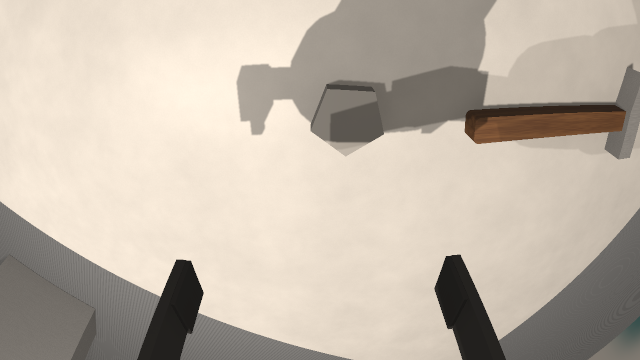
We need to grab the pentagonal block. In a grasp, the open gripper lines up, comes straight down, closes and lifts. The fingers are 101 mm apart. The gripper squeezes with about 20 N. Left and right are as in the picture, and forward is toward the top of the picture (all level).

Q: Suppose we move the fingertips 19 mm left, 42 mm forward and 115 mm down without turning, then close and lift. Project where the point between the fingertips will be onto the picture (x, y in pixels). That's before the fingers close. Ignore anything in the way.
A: [287, 93]

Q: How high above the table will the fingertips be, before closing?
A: 4 mm

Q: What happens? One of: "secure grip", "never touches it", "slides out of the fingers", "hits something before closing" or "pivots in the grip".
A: hits something before closing

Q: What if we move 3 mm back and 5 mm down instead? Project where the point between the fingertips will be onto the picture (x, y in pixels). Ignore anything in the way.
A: [318, 275]

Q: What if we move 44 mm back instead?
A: [319, 335]
